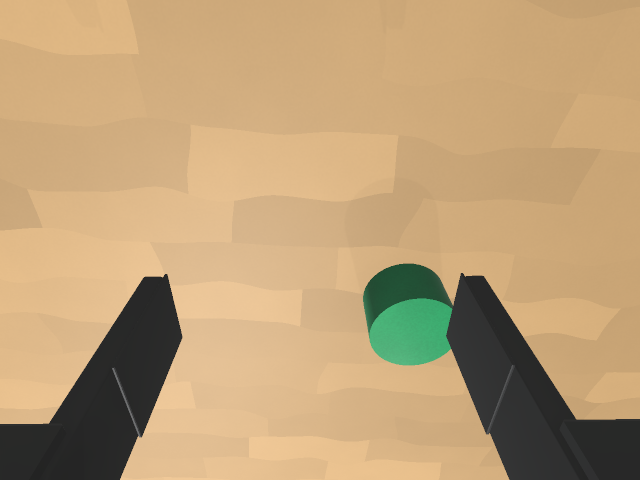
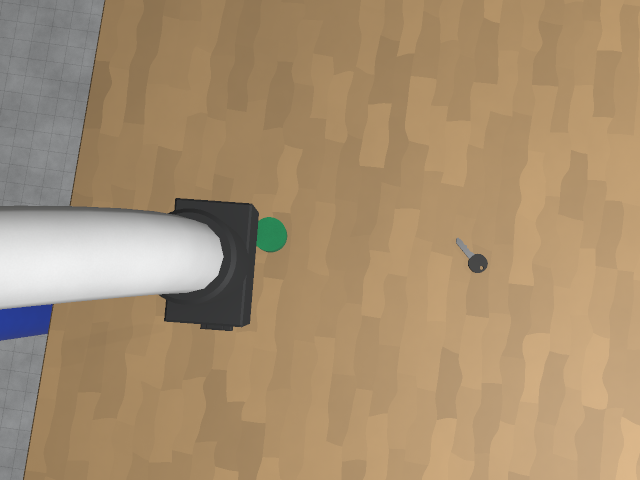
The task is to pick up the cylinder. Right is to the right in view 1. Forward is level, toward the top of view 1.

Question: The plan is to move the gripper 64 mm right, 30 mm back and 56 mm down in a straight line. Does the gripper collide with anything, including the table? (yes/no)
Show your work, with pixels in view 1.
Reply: Path of the gripper's tip: (314, 306) to (461, 273)
Height above the table: 44 mm to -12 mm
After 72 mm, a finger hits the table at (544, 255).
Answer: yes
